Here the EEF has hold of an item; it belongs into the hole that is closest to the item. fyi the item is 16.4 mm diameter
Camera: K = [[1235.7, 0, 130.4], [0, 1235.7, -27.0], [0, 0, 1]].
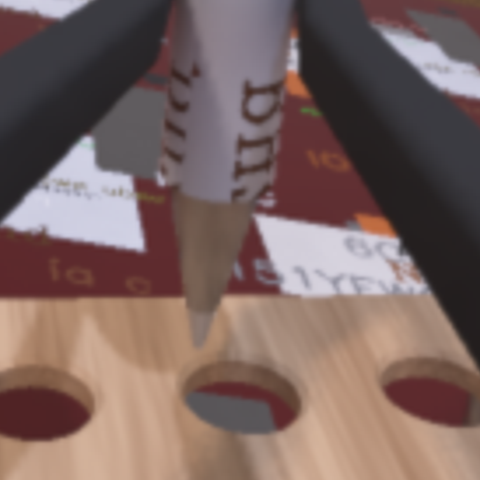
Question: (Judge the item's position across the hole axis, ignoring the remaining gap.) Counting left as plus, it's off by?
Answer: 7 mm
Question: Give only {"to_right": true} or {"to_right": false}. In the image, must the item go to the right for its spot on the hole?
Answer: {"to_right": true}
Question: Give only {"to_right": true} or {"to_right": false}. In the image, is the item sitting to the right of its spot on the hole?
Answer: {"to_right": false}
